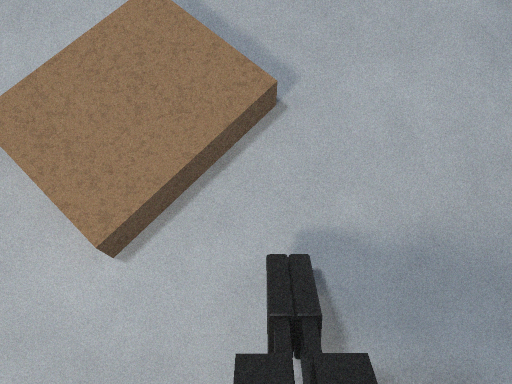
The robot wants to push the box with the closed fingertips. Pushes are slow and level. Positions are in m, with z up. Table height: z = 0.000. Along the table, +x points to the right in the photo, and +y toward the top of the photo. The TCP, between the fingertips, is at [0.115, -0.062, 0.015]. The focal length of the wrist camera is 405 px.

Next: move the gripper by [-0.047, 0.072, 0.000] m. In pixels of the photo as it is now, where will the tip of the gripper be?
[185, 121]

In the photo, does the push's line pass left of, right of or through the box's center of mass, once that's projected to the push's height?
Right of it

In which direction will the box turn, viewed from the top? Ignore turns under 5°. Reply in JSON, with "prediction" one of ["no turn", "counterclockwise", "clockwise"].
{"prediction": "counterclockwise"}

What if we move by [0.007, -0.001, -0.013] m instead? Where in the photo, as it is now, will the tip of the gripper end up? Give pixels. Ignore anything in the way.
[300, 280]

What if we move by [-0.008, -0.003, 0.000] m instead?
[269, 280]
